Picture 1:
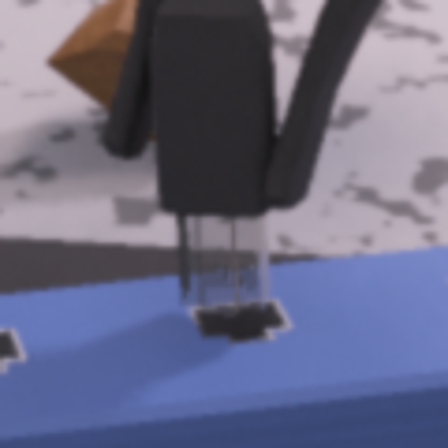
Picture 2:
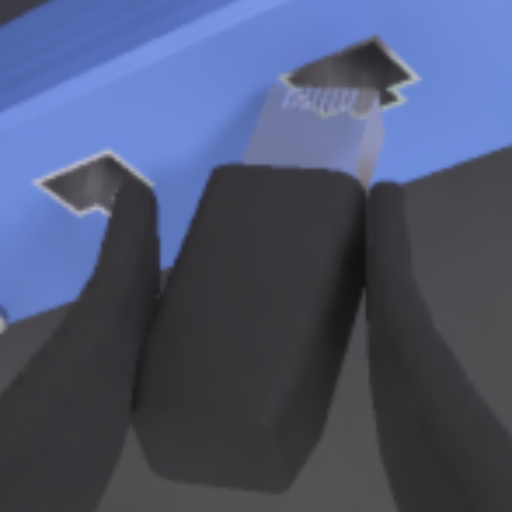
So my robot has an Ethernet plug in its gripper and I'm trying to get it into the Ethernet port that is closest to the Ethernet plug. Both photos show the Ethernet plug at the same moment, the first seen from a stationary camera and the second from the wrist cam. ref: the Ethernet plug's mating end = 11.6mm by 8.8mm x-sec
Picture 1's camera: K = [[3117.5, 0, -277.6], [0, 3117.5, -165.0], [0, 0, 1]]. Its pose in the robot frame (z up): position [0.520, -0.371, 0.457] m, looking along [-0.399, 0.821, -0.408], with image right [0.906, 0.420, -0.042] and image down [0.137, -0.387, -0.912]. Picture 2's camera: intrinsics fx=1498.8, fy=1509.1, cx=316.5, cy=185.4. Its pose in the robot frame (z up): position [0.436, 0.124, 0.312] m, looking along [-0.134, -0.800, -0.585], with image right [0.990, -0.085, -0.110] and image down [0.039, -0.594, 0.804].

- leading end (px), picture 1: (226, 299)
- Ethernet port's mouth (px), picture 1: (240, 318)
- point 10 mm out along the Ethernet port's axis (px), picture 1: (242, 258)
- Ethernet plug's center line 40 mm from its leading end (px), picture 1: (211, 34)
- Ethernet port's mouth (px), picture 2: (348, 78)
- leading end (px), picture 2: (329, 109)
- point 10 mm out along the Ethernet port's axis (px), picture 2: (339, 152)
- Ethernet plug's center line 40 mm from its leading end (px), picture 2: (224, 410)
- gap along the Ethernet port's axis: 3.4 mm
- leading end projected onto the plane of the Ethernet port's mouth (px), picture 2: (332, 84)
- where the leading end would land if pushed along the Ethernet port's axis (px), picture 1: (225, 320)

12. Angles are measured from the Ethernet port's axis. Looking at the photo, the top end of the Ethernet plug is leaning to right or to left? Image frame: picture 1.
left

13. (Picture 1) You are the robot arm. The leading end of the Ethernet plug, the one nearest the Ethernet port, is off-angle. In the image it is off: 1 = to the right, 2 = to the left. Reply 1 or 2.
1

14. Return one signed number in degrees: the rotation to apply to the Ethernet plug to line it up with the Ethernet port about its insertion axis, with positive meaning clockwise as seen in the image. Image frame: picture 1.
-27

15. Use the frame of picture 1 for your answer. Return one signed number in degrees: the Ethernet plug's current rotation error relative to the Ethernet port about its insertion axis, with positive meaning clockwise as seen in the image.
27

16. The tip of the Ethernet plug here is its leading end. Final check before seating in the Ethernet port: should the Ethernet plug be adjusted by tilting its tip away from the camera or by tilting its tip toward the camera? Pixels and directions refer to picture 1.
It should be adjusted by tilting its tip 10° away from the camera.

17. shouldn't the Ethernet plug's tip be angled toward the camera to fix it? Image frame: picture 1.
no

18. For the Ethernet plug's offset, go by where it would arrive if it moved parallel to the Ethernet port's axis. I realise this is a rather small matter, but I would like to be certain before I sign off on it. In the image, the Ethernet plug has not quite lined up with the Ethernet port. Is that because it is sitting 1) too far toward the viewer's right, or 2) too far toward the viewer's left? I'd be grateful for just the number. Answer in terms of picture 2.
2

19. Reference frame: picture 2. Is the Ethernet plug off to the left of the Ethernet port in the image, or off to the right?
It's off to the left.
